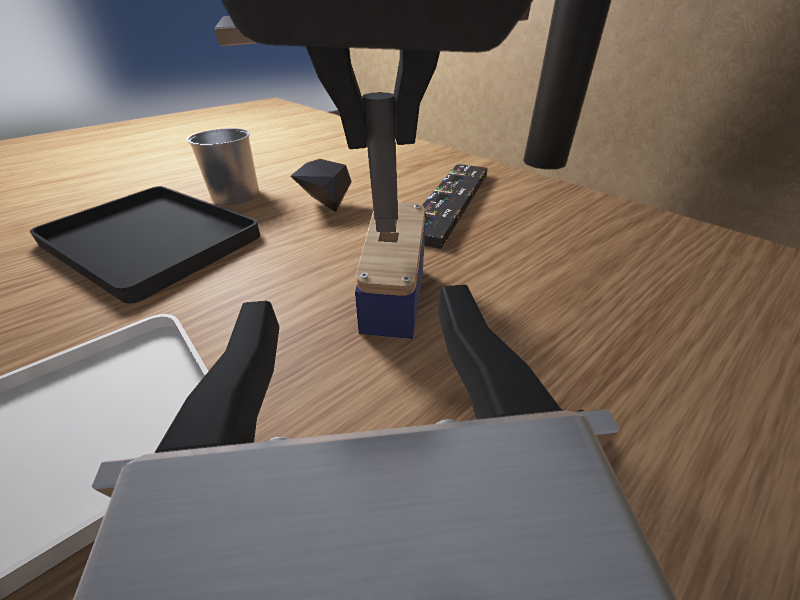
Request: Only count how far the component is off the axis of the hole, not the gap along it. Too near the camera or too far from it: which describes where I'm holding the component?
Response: Too near the camera.

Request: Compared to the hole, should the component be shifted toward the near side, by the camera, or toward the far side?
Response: Toward the far side, 4.4 mm.

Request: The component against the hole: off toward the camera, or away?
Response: toward the camera

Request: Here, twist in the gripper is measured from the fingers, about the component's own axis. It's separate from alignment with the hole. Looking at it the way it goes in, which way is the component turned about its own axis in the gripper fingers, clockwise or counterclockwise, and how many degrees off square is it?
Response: 9° clockwise

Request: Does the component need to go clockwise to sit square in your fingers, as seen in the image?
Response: No

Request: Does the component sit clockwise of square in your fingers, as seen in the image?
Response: Yes
